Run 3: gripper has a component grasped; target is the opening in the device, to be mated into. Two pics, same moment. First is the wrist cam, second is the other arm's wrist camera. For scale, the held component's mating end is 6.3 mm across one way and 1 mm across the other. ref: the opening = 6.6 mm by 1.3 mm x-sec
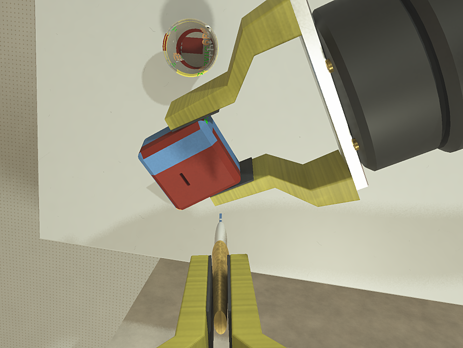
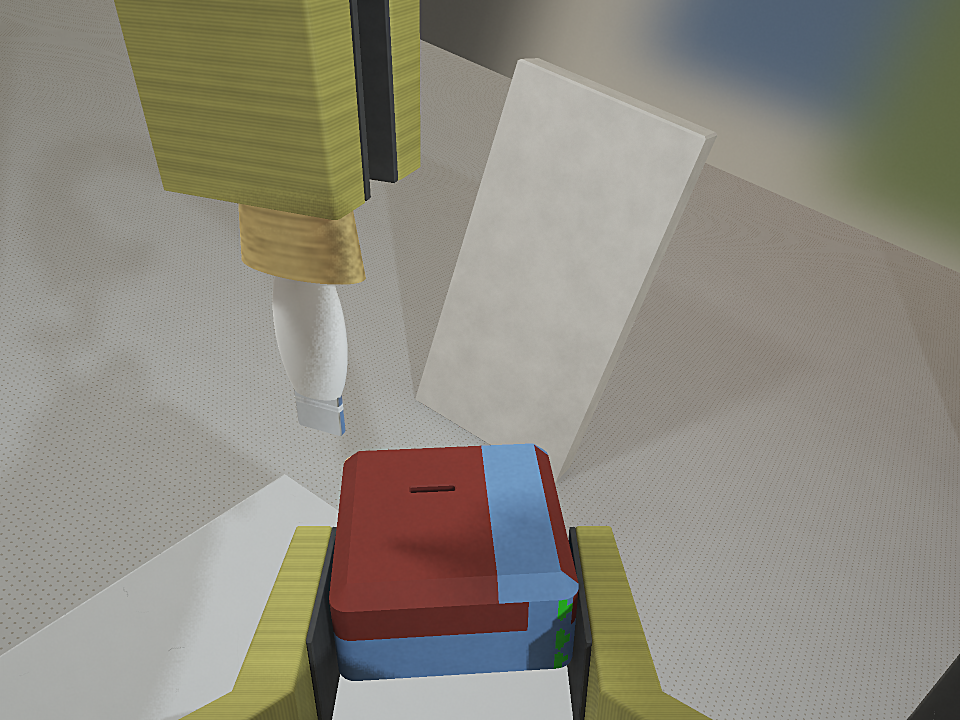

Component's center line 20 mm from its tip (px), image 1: [220, 255]
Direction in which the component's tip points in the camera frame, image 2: [0.00, 0.85, 0.52]

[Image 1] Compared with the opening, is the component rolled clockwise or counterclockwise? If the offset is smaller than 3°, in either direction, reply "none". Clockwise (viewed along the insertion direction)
Clockwise

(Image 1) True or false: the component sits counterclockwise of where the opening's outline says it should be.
False.
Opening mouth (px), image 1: [184, 179]
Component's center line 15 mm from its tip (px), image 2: [308, 321]

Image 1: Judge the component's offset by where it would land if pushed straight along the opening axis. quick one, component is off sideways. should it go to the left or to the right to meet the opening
to the left

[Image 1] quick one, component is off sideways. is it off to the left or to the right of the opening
to the right

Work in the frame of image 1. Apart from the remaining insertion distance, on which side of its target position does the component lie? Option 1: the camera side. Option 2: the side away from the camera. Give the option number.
2

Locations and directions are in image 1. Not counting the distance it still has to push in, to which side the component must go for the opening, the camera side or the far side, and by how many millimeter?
To the camera side, 5.2 mm.
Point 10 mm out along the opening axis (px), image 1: [182, 192]
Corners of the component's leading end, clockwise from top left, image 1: [219, 213], [222, 213], [222, 226], [219, 226]
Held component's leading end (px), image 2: [322, 428]
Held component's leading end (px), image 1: [221, 219]
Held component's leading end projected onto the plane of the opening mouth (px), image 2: [335, 540]
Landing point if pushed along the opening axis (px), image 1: [221, 193]
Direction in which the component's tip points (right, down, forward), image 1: [-0.02, -0.50, 0.87]
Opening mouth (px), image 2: [432, 488]

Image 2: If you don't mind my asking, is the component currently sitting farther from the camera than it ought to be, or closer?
closer

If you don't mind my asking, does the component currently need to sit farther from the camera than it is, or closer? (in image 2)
farther
